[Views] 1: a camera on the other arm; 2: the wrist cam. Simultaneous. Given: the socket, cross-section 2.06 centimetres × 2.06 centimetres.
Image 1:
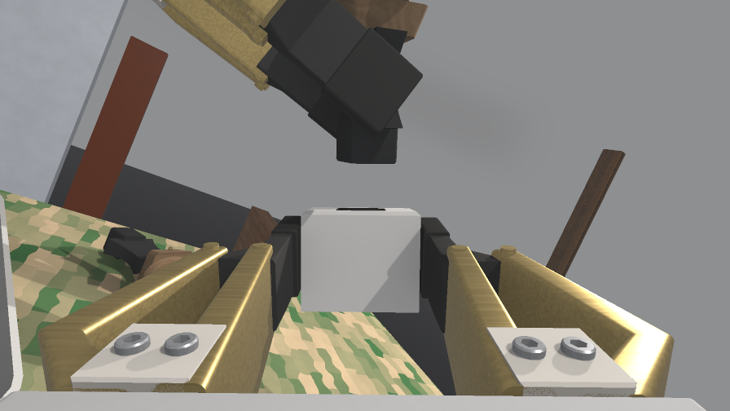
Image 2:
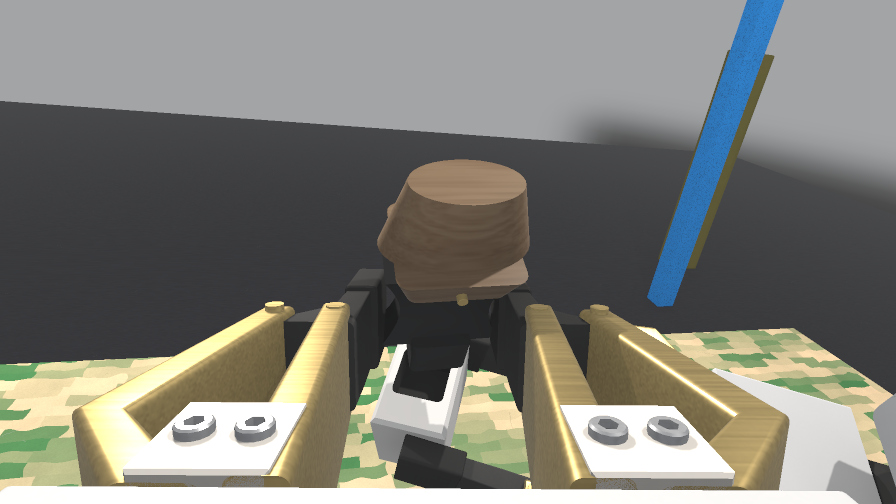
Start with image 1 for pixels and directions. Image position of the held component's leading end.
(365, 162)
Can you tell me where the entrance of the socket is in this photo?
(361, 209)
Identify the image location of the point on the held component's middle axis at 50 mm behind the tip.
(369, 33)
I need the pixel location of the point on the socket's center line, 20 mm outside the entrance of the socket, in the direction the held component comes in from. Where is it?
(361, 161)
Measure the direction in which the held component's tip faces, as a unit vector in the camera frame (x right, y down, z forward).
[-0.03, 0.98, 0.17]
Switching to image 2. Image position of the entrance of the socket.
(423, 374)
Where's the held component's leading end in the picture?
(433, 346)
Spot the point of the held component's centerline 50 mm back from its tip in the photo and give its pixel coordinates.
(451, 259)
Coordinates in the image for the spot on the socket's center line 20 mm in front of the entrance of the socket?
(421, 347)
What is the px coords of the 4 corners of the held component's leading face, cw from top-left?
(405, 327), (453, 323), (462, 367), (410, 371)
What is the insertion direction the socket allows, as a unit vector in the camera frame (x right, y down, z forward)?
[-0.02, 0.66, 0.75]
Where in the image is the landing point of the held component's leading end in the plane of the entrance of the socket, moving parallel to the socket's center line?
(433, 372)
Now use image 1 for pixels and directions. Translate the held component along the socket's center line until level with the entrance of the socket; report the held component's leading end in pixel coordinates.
(365, 209)
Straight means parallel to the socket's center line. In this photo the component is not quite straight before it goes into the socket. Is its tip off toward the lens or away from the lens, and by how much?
Away from the lens, 6.6°
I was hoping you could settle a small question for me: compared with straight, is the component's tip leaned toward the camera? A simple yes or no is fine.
No
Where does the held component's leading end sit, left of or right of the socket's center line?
Right
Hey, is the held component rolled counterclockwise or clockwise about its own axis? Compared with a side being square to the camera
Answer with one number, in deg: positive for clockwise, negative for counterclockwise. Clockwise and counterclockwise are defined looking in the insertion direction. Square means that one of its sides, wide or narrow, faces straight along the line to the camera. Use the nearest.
-23.2
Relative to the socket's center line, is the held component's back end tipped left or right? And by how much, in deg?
Right, 1.1°
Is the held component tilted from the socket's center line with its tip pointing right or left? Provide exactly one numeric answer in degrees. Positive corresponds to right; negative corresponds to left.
-1.1
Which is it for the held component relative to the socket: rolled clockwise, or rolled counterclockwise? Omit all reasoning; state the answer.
Counterclockwise
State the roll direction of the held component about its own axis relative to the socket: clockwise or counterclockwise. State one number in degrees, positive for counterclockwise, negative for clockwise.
23.0
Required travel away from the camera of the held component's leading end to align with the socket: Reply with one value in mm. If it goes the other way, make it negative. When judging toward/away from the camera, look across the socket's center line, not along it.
3.9
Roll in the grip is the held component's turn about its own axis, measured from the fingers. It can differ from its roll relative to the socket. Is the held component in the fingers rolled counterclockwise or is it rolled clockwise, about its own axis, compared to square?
Counterclockwise
